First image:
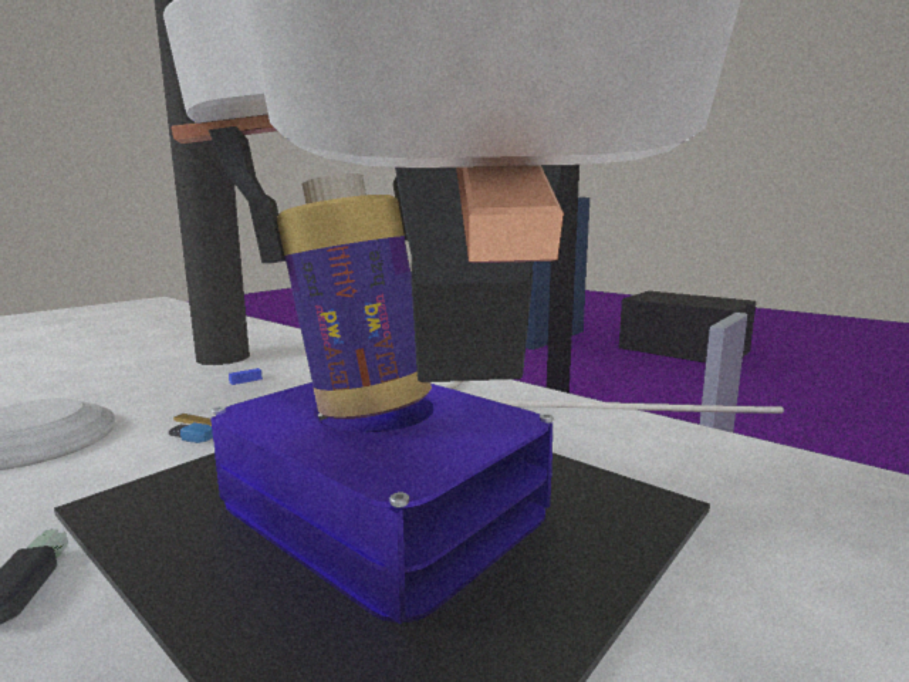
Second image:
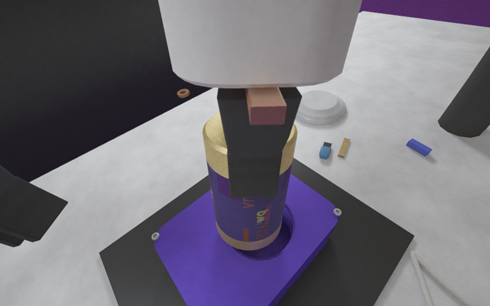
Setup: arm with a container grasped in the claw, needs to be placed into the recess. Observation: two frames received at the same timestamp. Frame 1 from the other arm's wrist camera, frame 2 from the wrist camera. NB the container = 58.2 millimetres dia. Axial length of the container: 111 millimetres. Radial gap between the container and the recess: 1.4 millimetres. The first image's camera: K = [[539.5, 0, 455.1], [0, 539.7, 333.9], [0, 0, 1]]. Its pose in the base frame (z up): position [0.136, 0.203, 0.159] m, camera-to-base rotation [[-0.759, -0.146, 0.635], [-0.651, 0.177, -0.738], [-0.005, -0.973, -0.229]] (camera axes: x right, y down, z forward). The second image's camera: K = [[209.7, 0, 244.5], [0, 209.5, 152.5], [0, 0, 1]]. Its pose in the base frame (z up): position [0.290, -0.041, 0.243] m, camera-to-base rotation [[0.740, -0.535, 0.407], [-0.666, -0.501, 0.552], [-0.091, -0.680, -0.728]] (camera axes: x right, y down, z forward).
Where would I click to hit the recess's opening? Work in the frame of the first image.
(376, 407)
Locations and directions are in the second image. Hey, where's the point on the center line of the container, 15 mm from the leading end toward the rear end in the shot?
(248, 209)
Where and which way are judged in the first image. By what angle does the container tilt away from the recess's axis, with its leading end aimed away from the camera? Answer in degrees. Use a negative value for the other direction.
-5
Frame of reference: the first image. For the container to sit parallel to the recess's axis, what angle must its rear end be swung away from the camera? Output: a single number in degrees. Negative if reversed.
-5
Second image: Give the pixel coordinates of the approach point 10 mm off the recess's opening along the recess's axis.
(259, 218)
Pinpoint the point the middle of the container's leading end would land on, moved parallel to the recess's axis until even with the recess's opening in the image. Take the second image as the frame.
(249, 223)
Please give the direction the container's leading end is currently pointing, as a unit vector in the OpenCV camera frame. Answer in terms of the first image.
[0.17, 0.97, 0.16]
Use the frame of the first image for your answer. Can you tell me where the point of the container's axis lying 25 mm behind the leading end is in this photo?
(367, 353)
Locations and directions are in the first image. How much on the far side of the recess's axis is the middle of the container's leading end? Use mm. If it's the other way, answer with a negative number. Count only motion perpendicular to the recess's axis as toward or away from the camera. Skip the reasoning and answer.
-9.7
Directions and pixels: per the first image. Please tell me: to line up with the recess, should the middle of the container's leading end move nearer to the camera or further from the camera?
Further
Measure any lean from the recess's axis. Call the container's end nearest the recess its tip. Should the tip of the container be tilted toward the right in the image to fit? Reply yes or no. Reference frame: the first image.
no
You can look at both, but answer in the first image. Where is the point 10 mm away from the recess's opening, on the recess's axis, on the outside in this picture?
(376, 389)
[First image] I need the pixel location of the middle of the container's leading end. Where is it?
(376, 400)
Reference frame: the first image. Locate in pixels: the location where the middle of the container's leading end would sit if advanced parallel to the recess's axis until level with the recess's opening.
(376, 414)
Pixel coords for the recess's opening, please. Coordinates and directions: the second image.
(259, 222)
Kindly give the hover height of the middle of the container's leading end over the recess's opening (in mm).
7.4
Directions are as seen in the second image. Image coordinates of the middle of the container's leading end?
(248, 219)
